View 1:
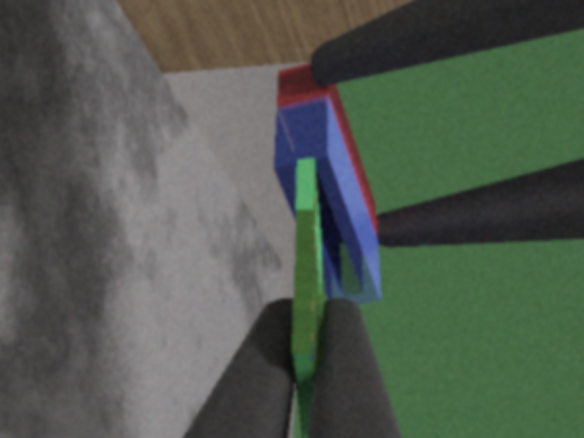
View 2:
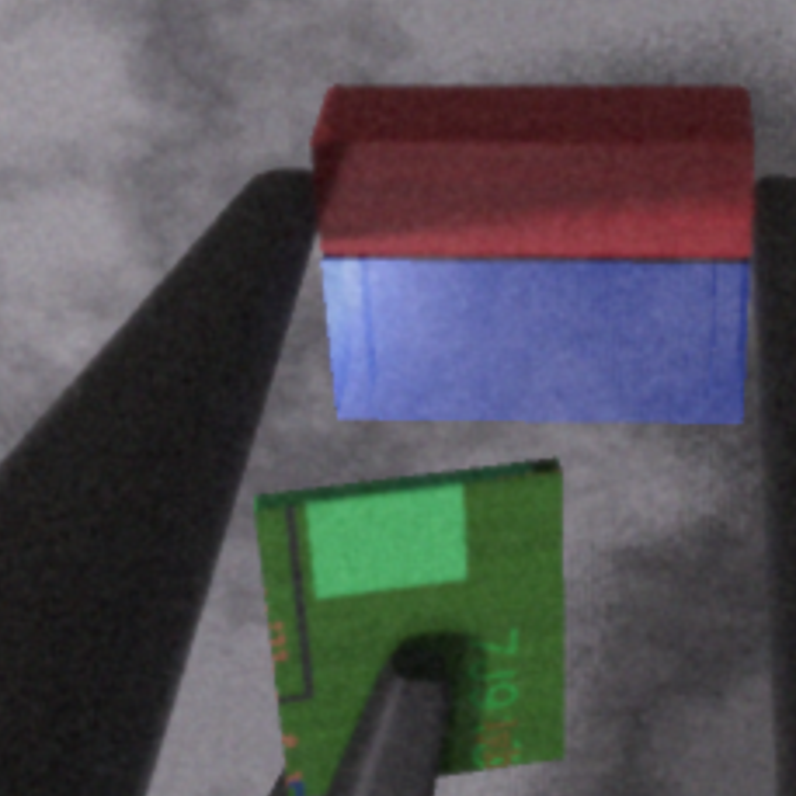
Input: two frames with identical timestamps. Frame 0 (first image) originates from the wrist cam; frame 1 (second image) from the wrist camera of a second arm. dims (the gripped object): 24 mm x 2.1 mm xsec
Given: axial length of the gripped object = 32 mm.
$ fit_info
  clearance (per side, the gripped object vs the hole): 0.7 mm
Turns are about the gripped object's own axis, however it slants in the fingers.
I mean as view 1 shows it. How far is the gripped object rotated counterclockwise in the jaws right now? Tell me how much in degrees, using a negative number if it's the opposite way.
0
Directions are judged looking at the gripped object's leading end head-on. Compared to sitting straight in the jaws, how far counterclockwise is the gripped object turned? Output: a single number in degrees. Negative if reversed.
0
